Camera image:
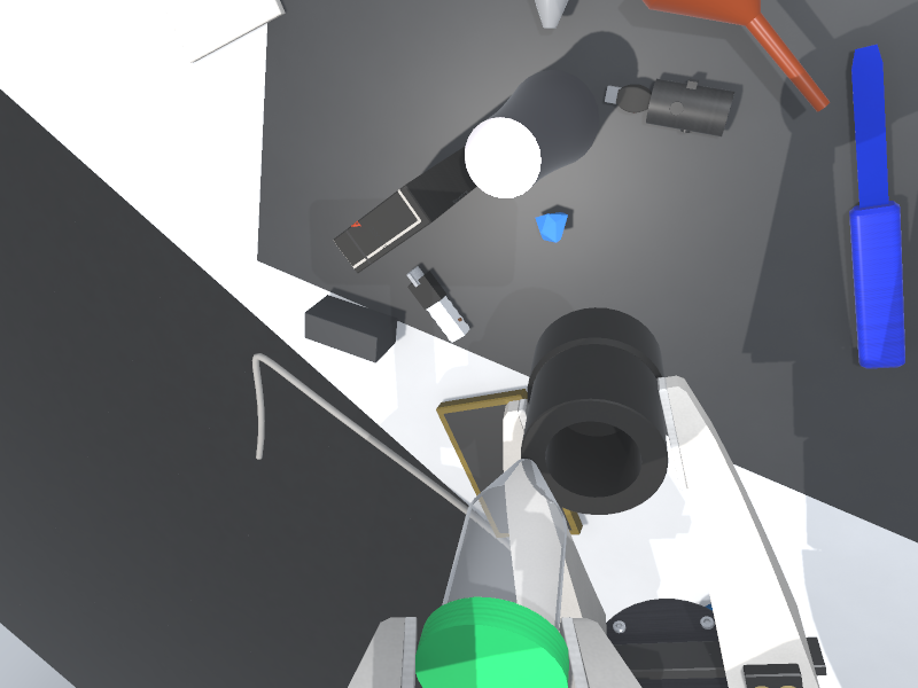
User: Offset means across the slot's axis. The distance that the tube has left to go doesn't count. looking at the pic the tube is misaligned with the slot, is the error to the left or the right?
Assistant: to the left

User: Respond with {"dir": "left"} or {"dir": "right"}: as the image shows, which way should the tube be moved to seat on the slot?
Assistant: {"dir": "right"}

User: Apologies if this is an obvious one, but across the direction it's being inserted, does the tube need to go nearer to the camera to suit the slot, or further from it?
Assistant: nearer
